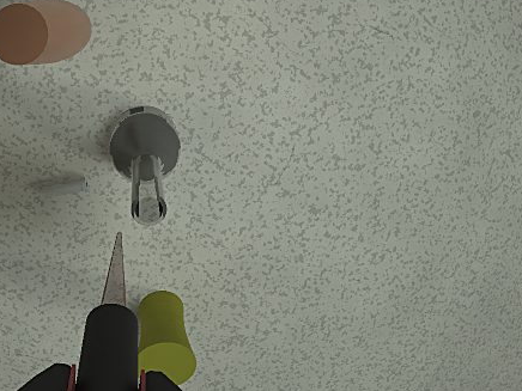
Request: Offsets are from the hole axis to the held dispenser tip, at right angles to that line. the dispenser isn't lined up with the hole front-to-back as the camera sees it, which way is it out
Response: back, away from the camera

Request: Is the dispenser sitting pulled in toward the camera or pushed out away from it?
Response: Pushed out away from the camera, 2.8 mm.

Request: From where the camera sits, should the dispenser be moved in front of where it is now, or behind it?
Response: in front

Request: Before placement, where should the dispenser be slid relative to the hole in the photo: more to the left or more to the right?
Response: It should be slid more to the right.

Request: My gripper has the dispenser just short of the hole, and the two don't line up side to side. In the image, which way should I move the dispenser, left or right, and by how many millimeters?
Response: Right, 10.8 mm
